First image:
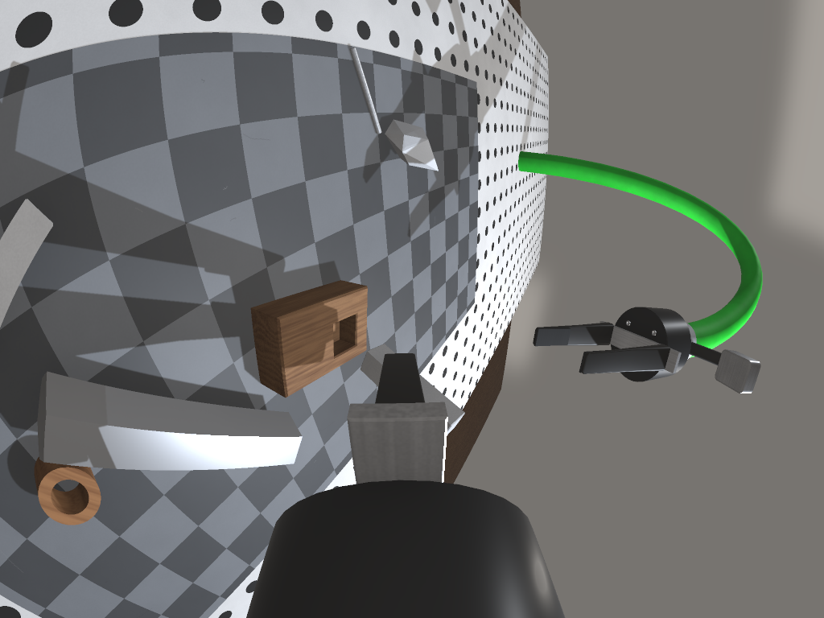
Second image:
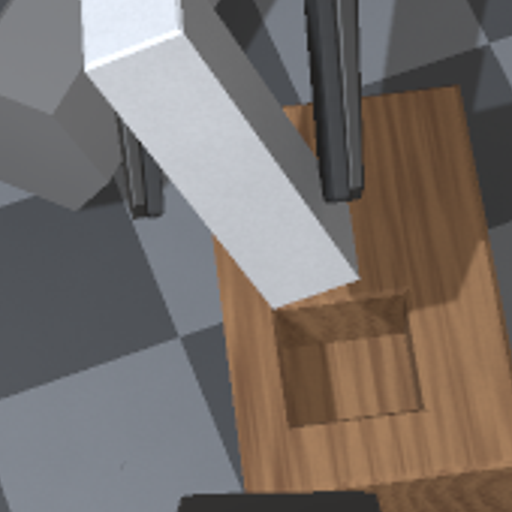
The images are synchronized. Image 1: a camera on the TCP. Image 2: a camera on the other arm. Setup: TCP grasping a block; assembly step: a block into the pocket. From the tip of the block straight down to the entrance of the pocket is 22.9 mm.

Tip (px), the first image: [371, 356]
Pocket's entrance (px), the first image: [345, 335]
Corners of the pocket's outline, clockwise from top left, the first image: [333, 324], [356, 314], [356, 345], [334, 357]
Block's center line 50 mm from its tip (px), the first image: [438, 415]
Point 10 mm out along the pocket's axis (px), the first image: [359, 339]
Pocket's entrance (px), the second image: [349, 356]
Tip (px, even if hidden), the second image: [312, 259]
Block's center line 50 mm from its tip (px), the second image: [162, 54]
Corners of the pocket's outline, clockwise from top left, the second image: [276, 308], [404, 291], [424, 406], [292, 423]
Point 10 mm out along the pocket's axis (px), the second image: [348, 326]
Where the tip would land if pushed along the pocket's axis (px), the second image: [317, 332]
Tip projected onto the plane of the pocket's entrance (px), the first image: [340, 345]
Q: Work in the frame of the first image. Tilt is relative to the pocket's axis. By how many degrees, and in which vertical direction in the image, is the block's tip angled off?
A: 21° up
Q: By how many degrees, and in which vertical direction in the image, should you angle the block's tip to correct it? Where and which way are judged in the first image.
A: 21° down
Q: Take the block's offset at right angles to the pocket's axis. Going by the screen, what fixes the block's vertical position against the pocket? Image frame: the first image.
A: Bring it higher
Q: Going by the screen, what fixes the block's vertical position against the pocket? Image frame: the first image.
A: Bring it higher
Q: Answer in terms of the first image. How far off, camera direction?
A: 2.0 mm too close to the camera.
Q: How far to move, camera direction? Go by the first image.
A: 2.0 mm away from the camera.
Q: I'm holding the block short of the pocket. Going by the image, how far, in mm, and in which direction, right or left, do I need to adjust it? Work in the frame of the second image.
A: 5.0 mm, right
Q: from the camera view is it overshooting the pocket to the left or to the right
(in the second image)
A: to the left
